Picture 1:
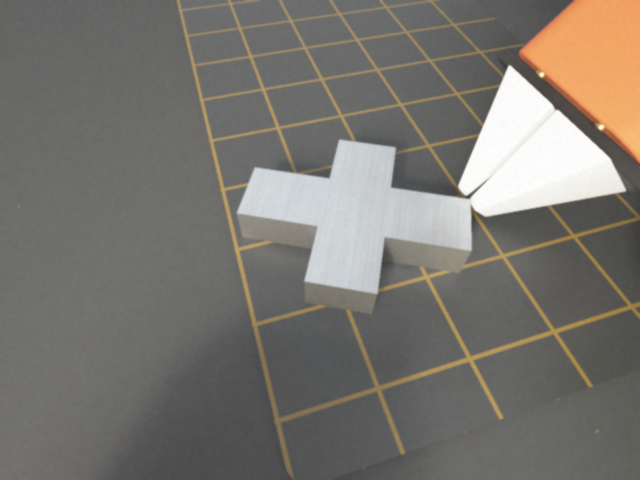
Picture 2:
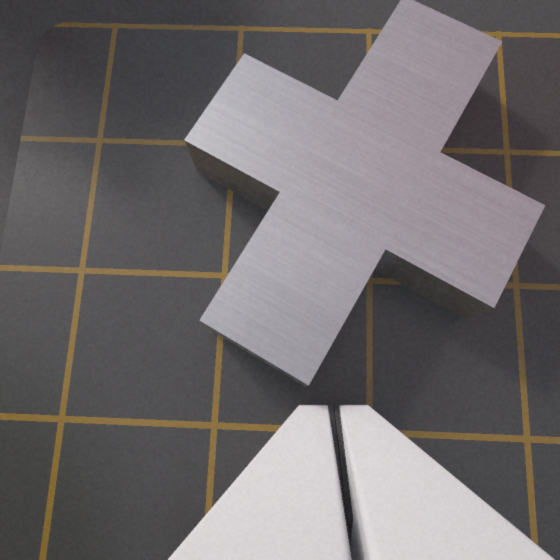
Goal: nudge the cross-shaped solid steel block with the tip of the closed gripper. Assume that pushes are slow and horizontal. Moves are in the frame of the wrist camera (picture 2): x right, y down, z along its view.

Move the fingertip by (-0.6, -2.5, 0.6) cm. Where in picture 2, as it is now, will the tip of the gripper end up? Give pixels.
(304, 311)

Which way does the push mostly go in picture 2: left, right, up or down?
up

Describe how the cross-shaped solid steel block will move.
It slides, and turns clockwise by about 10° (seen from above).
